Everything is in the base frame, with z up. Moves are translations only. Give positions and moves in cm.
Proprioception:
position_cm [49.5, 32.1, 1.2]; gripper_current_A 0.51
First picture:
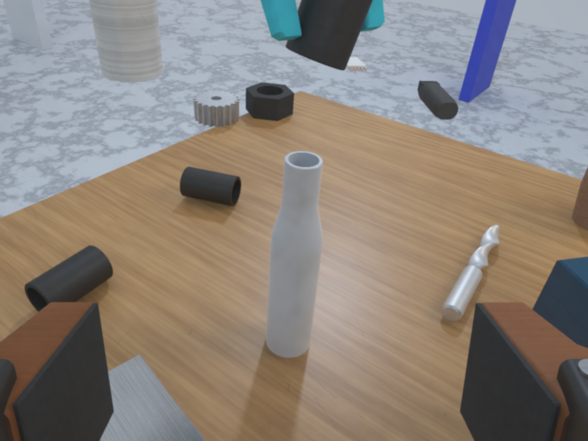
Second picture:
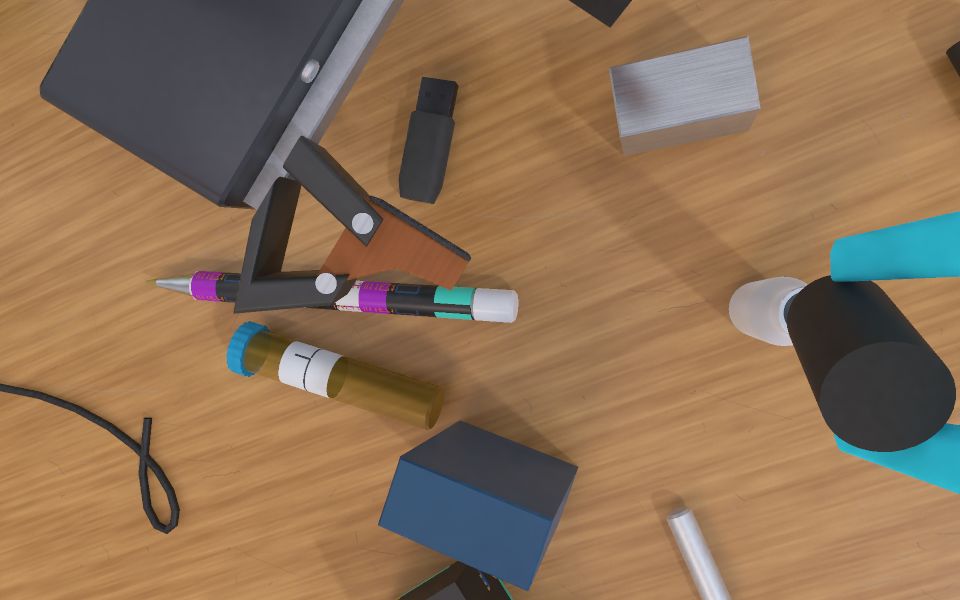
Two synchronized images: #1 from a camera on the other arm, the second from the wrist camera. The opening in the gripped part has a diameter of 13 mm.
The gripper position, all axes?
[49.5, 32.1, 1.2]
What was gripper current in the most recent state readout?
0.51 A
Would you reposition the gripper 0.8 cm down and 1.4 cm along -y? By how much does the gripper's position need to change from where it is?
[0.0, -1.4, -0.8]
